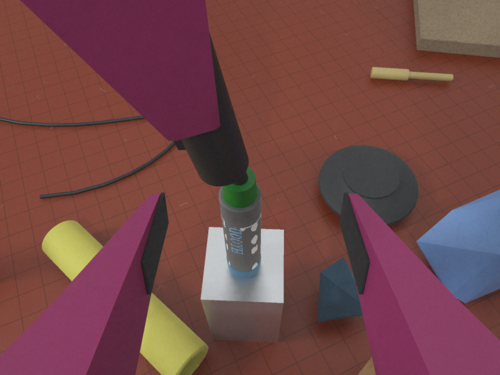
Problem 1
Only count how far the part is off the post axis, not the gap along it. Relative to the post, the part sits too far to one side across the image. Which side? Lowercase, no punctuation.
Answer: left
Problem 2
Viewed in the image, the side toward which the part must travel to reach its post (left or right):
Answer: Right
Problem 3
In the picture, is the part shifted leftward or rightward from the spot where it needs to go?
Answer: It's shifted leftward.
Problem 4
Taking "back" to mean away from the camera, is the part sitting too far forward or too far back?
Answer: too far forward
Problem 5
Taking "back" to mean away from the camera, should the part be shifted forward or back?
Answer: back
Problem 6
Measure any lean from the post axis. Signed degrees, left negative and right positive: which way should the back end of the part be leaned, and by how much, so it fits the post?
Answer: +10°
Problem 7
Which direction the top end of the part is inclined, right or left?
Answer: It is inclined to the left.
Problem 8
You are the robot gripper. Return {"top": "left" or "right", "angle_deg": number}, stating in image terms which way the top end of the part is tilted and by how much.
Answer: {"top": "left", "angle_deg": 10}
